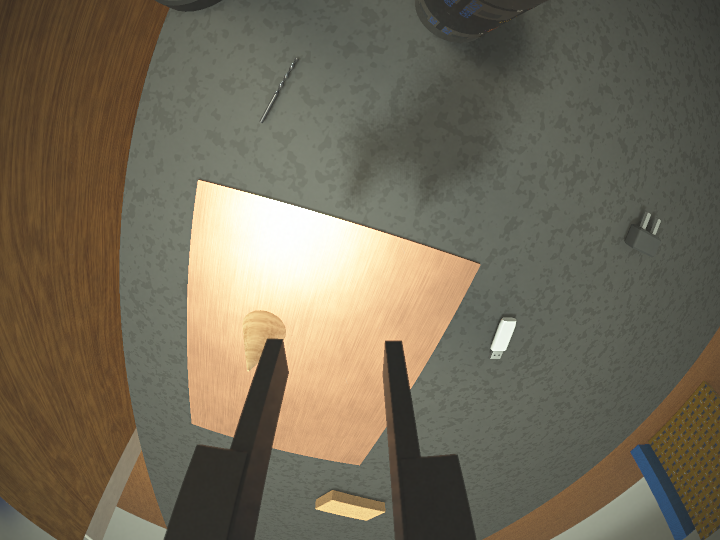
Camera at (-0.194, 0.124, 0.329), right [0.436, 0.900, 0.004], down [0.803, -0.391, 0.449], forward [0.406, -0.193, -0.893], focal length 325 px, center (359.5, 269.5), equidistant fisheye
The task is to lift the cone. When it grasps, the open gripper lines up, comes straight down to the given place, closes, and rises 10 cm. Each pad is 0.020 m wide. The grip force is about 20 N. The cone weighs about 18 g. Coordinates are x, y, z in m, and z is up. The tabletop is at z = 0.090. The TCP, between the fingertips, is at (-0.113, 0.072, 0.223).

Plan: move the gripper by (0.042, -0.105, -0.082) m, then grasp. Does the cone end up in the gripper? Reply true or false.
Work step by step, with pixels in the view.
Open fingertips: (228, 360) and (277, 363)
Their height above the table: 0.050 m
Way in: clear.
The fingers overlap it by 0.007 m from their tips.
Width at the pads: 0.005 m
Once gripped, the pads press on it about 20° from head-on.
Weight: about 18 g
Center of mass: (260, 338), 0.000 m horizontally from the middle of where it's gripped
The pads can hold that.
Answer: true

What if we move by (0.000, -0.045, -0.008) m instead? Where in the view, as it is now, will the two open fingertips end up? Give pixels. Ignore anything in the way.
(220, 369) and (299, 374)

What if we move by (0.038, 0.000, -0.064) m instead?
(335, 330) and (400, 330)

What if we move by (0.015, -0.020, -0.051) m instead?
(288, 326) and (358, 327)

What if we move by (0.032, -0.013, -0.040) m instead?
(308, 354) and (380, 355)

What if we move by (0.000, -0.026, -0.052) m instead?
(266, 310) and (337, 312)

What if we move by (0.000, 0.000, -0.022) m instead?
(294, 325) and (380, 326)

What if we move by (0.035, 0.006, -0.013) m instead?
(336, 380) and (418, 379)

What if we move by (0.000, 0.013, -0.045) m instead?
(321, 293) and (400, 294)
